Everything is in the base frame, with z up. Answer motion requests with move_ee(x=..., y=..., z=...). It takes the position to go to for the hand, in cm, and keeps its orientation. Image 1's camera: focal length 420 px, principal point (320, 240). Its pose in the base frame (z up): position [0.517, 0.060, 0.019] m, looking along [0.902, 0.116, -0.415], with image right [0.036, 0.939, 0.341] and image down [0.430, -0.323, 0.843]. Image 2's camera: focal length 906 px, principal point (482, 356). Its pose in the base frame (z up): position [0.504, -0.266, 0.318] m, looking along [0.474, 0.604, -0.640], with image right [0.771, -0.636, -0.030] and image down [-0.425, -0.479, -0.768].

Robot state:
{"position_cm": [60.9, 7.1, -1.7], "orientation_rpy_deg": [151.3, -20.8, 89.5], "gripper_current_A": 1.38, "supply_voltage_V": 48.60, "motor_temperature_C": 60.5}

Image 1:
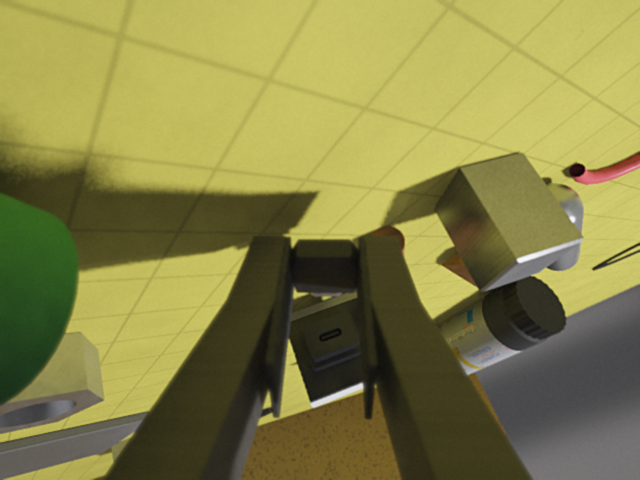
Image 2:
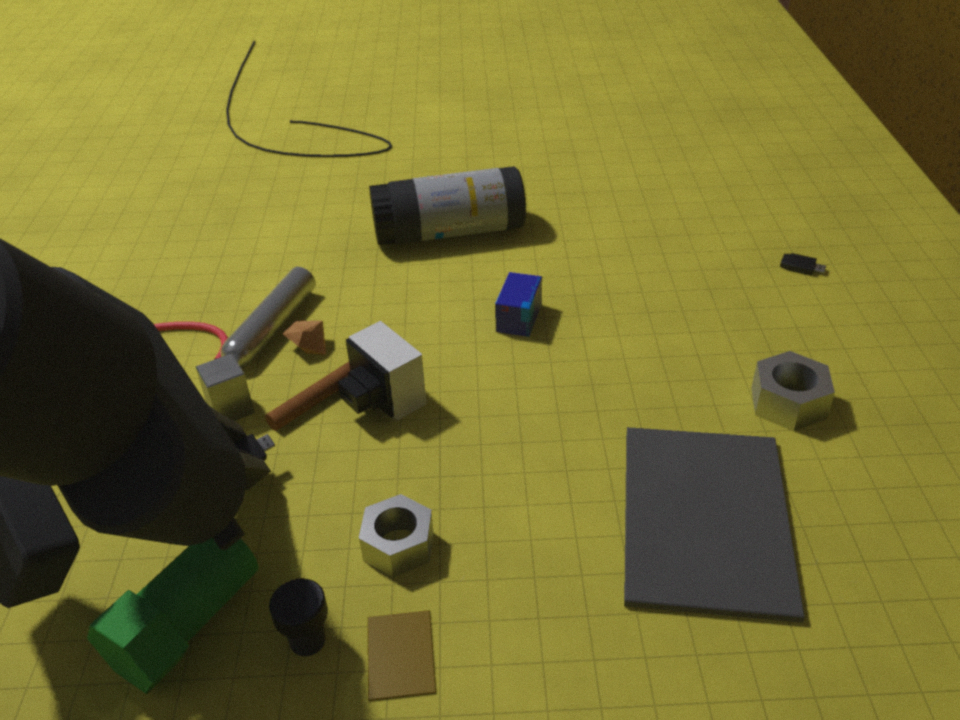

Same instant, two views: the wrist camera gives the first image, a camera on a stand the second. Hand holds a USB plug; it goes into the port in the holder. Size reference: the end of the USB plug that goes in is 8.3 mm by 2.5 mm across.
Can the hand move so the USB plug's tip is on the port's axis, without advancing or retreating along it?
move_ee(x=60.9, y=7.1, z=-1.6)
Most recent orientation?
[151.3, -20.8, 89.5]
